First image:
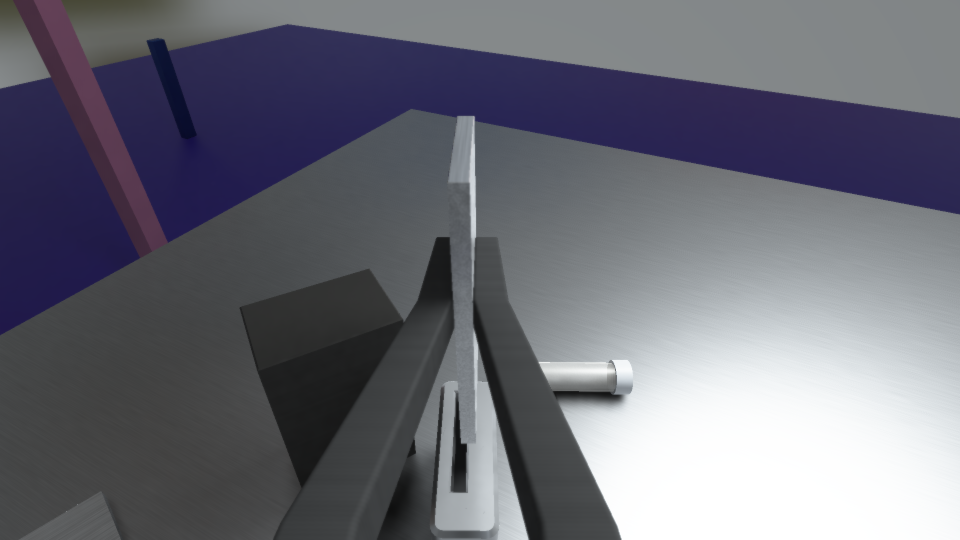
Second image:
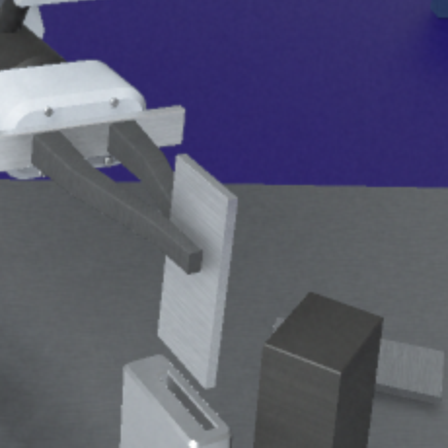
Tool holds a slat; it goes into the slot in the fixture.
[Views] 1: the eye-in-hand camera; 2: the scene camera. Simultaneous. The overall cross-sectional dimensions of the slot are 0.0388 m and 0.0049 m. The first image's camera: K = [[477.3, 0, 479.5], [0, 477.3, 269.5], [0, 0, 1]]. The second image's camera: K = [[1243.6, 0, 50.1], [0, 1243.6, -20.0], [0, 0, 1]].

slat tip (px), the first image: [470, 392]
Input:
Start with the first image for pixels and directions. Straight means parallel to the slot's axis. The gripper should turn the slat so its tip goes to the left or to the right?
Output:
So the tip goes to the left.
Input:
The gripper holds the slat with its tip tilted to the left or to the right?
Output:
The tip is tilted to the right.
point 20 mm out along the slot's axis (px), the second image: [188, 358]
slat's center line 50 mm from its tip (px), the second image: [197, 253]
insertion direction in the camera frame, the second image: [-0.02, 0.95, 0.32]
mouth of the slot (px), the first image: [460, 436]
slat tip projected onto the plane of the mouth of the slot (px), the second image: [182, 404]
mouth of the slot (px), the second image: [186, 399]
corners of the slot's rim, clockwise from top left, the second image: [157, 374], [167, 371], [216, 426], [205, 429]
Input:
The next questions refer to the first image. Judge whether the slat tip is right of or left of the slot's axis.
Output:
right
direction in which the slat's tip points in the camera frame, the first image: [0.01, 0.81, 0.59]
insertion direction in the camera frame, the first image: [-0.03, 0.80, 0.60]
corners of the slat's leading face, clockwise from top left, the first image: [465, 349], [477, 349], [475, 444], [461, 443]
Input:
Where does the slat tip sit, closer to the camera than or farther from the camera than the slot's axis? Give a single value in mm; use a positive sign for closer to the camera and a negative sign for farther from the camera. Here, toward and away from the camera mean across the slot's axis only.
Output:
-2.2
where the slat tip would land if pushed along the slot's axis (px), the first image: [469, 431]
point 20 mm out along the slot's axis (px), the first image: [460, 400]
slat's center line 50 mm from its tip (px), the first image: [466, 268]
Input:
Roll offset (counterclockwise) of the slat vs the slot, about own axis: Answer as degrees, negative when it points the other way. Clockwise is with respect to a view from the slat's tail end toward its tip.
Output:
-1
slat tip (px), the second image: [185, 360]
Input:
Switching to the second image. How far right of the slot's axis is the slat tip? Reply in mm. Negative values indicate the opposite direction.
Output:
-1.4
